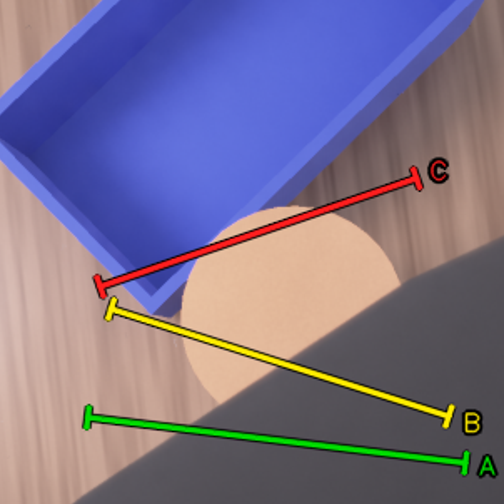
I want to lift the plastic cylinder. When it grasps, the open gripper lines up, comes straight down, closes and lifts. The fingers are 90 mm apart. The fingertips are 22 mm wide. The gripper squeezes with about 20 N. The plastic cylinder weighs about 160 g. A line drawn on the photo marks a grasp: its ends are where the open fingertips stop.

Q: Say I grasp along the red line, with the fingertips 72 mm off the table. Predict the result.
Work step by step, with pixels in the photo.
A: Open fingertips: (100, 286) and (416, 178)
Way in: clear.
The fingers overlap it by 45 mm from their tips.
They meet a corner or a slope.
That's too steep for friction to hold.
Answer: It slips out as the fingers close.
